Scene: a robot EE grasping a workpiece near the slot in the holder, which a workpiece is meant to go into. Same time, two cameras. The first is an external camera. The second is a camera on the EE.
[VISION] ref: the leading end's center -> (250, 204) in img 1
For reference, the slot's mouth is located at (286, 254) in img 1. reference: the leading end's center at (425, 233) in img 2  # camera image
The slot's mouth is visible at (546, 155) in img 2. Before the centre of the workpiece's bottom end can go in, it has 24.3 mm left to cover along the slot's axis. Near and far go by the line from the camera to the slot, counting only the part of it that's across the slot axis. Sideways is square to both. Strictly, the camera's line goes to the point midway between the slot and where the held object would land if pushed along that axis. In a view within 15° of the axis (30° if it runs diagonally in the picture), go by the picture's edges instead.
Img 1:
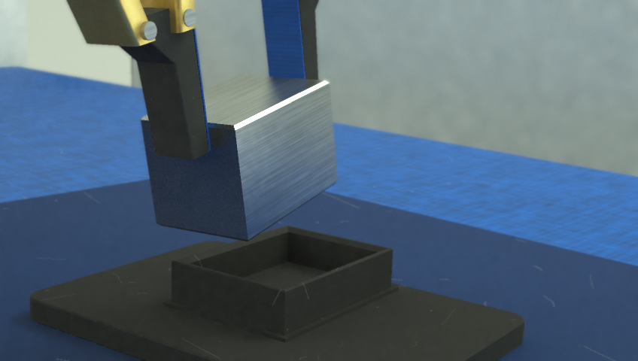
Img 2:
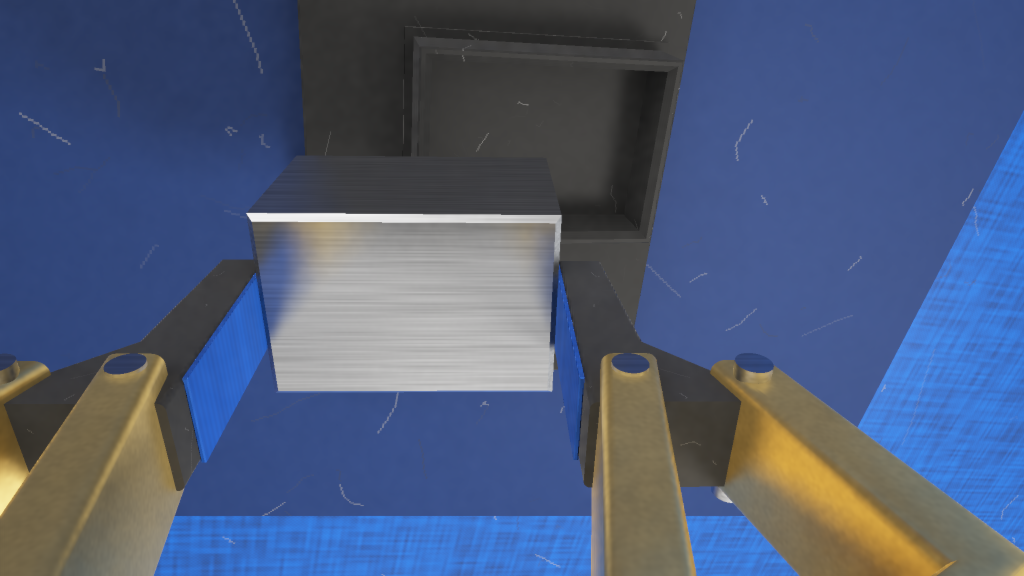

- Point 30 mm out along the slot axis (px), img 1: (288, 166)
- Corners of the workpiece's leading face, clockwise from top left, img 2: (303, 158), (540, 161), (535, 300), (320, 300)
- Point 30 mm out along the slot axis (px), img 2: (585, 199)
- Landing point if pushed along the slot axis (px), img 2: (414, 192)
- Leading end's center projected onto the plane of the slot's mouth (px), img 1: (249, 281)
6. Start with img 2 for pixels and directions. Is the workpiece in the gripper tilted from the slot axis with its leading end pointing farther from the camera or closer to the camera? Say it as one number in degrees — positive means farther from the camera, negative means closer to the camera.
6.1
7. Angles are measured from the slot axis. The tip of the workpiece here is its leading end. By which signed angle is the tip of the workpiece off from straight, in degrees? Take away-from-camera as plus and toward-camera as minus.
+6.1°
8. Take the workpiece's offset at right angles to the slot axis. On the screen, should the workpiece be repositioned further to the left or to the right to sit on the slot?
It should be repositioned further to the right.
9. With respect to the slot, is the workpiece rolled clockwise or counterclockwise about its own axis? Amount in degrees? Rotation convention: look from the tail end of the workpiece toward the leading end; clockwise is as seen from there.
Counterclockwise, 3.7°
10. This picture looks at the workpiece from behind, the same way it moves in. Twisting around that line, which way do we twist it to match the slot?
Clockwise.
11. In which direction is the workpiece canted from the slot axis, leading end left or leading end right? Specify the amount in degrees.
Right, 8.7°
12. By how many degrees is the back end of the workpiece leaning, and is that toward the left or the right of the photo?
8.7°, toward the left.
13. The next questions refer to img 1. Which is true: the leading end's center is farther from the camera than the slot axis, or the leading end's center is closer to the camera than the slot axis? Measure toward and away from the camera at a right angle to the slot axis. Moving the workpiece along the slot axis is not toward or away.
Closer
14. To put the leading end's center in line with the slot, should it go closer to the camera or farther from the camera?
Farther
